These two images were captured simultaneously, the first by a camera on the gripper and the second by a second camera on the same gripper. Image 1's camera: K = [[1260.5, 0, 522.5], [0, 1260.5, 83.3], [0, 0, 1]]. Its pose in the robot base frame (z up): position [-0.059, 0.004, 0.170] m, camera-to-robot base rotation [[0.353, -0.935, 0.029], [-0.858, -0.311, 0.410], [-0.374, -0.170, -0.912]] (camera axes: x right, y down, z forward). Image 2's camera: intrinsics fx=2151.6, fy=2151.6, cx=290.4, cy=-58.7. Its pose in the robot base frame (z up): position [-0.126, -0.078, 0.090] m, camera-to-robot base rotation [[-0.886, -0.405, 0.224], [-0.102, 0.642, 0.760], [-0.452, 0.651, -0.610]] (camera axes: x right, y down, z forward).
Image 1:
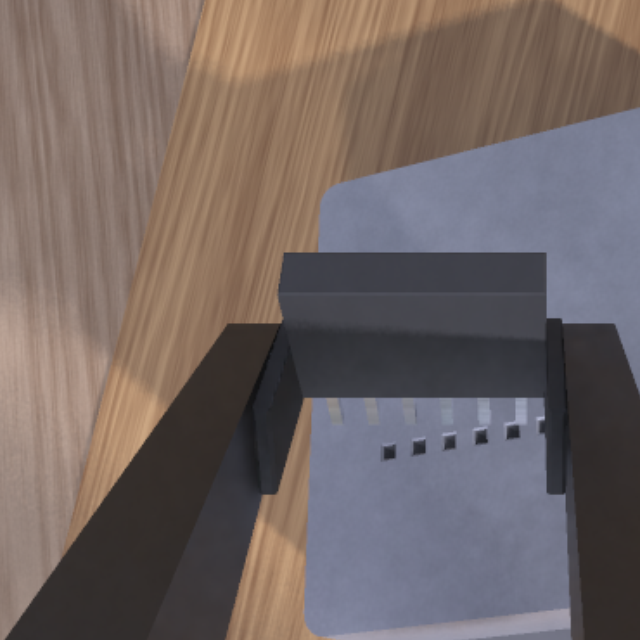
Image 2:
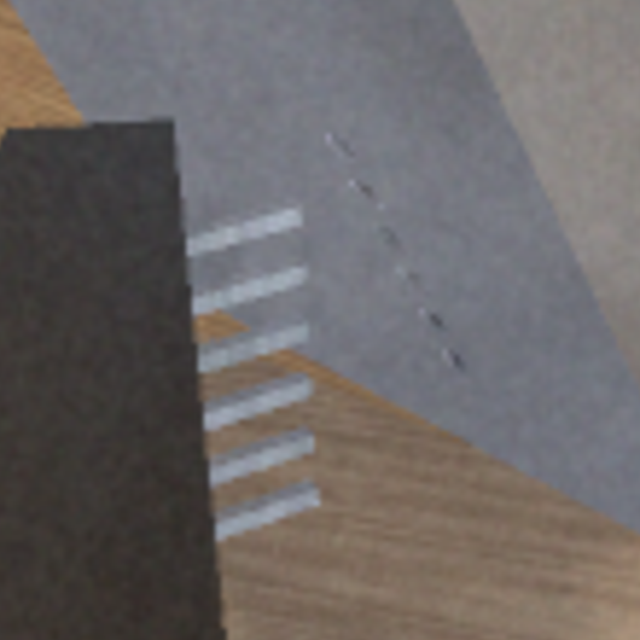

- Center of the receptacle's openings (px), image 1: (464, 438)
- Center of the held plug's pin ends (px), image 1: (429, 419)
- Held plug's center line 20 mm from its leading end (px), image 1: (421, 343)
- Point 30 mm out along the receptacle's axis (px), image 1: (359, 385)
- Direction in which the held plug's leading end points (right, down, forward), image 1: [0.00, 0.68, 0.73]
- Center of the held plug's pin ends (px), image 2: (305, 355)
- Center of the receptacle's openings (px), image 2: (400, 259)
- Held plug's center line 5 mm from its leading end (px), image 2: (248, 373)
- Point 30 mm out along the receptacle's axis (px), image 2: (141, 530)
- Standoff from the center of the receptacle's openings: 11 mm
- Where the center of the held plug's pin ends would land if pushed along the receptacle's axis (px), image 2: (399, 257)
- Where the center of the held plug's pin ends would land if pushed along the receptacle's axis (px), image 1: (465, 438)
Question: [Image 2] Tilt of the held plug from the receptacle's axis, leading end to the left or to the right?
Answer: Right
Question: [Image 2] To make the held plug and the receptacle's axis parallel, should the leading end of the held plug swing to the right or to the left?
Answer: Left
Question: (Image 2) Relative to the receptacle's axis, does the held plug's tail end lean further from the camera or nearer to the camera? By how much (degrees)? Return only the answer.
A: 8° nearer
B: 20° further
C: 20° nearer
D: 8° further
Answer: A
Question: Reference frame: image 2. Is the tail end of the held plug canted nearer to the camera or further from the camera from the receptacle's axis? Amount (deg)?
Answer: 8° nearer
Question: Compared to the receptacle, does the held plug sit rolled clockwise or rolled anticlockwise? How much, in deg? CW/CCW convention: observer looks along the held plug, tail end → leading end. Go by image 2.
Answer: 0°
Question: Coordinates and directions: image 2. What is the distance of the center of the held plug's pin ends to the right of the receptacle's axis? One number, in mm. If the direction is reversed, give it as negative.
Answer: 0
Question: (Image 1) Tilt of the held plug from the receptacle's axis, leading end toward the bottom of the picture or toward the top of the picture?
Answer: Down
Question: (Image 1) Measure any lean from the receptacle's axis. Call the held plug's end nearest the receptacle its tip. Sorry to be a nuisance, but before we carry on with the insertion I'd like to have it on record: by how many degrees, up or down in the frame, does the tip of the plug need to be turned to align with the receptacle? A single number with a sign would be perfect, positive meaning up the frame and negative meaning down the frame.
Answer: +23°
